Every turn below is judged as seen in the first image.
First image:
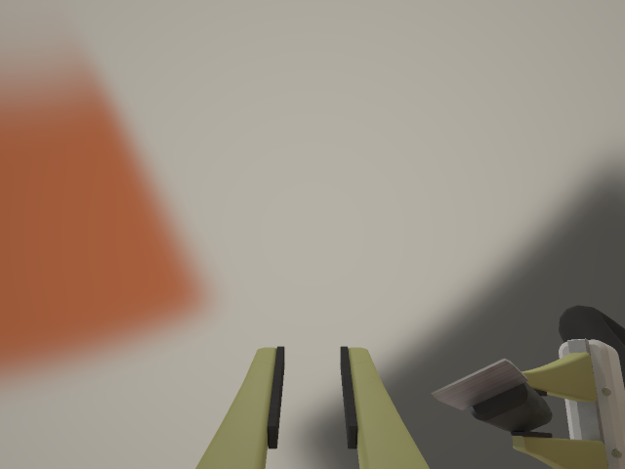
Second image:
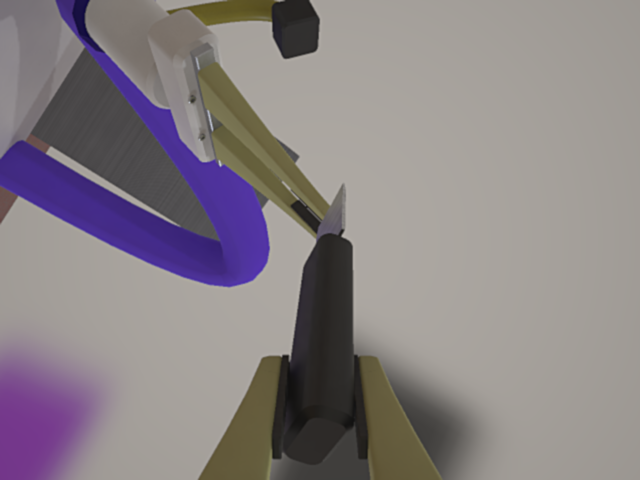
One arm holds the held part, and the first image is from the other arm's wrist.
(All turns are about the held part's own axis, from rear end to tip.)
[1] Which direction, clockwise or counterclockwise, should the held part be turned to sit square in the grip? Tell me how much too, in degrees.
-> clockwise, 25 degrees
